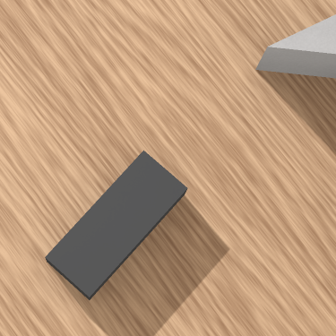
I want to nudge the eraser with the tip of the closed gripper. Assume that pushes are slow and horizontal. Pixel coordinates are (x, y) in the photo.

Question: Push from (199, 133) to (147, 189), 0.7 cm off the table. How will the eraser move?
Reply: It slides along with almost no turn.
